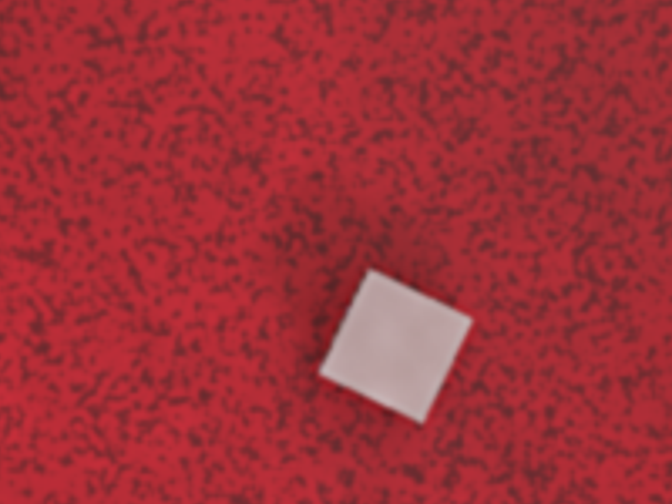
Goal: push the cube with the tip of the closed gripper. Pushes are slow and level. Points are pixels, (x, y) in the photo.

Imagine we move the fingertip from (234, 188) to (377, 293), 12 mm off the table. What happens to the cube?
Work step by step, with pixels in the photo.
In the photo, it goes mostly right.
The center of mass is at (392, 346).
The push's line passes above the center of mass.
Pushing right, above the center of mass, turns it clockwise.
Answer: It slides, and turns clockwise by about 15° (seen from above).
